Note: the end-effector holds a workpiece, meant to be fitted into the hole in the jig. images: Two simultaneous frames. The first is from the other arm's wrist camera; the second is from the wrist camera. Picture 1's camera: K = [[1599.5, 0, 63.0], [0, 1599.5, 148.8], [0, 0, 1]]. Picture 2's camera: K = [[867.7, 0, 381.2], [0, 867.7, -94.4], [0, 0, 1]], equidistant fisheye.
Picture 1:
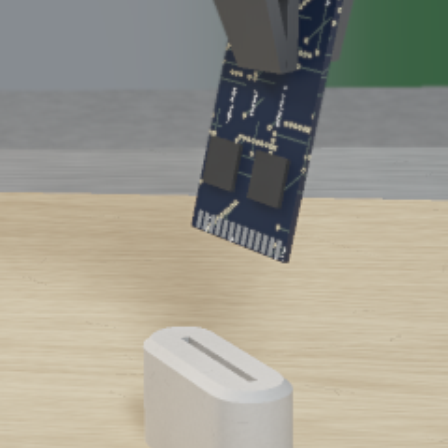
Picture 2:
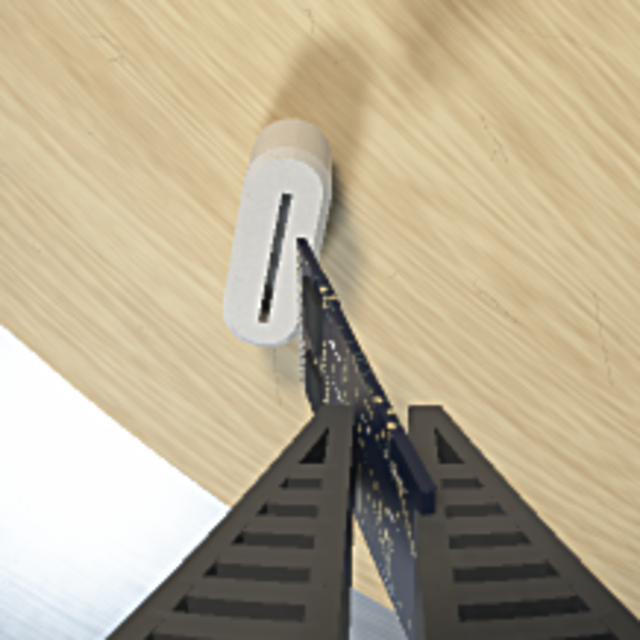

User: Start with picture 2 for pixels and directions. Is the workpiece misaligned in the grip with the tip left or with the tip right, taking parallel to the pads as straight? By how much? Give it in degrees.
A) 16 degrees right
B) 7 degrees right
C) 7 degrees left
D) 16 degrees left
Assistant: D
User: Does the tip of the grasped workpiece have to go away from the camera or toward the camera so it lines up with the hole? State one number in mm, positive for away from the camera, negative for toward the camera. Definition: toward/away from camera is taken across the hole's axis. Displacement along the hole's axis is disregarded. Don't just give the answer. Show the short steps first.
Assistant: Picture 2: tip at (302, 310), hole at (274, 260)
Picture 1: tip at (238, 244), hole at (217, 358)
Let g be the gap along the axis, d the offset away from picture 2's camera, and s the offset to the right in picture 2
s ≈ 5.9 mm
In picture 2 it looks 8.1 mm out along the axis: 0.41 g + 0.91 d - 0.04 s = 8.1
In picture 1 it looks 22.7 mm out along the axis: 0.94 g - 0.29 d + 0.19 s = 22.7
Solving: g = 22.6 mm, d = -1.0 mm
So: 1.0
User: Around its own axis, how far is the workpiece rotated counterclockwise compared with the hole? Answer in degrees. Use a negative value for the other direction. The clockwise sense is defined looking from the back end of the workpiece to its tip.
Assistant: 11
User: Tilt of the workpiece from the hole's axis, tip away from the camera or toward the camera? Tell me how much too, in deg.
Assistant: Toward, 1 degree
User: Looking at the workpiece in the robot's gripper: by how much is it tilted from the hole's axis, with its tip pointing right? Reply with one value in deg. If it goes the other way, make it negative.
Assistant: -13
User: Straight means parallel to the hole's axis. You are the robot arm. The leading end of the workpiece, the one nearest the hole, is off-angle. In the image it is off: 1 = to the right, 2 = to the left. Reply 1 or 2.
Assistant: 2
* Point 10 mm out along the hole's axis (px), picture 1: (217, 310)
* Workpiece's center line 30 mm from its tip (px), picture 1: (267, 97)
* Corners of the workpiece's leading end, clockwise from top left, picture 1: (190, 226), (196, 226), (288, 263), (282, 263)
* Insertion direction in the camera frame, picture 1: [0.03, 0.98, 0.22]
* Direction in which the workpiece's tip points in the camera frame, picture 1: [-0.18, 0.97, 0.13]
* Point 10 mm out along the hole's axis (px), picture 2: (271, 282)
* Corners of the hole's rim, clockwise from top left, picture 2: (282, 192), (292, 194), (267, 323), (257, 321)
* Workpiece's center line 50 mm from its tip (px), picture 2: (387, 501)
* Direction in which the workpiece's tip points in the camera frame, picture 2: [-0.28, -0.06, 0.96]
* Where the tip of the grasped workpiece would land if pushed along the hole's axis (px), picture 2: (305, 258)
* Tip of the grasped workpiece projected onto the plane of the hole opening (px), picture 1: (238, 351)
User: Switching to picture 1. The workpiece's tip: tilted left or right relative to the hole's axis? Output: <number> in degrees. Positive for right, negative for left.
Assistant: -11
